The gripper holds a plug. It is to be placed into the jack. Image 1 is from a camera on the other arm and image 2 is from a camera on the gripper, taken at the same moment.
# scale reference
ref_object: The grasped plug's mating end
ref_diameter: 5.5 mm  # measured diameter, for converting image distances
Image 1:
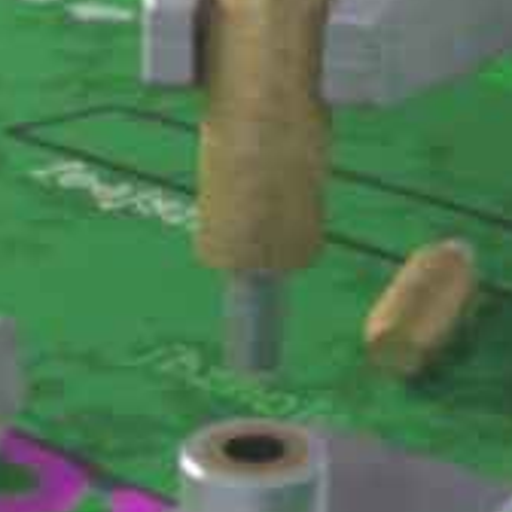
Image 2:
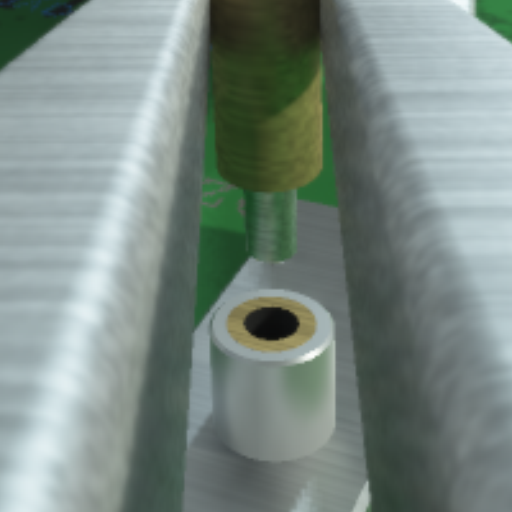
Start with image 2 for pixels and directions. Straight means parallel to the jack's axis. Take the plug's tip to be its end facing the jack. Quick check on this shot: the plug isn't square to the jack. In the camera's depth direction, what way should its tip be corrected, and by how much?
Toward the camera, 3.0°

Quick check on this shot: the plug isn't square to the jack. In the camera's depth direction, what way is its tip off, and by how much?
Away from the camera, 3.0°
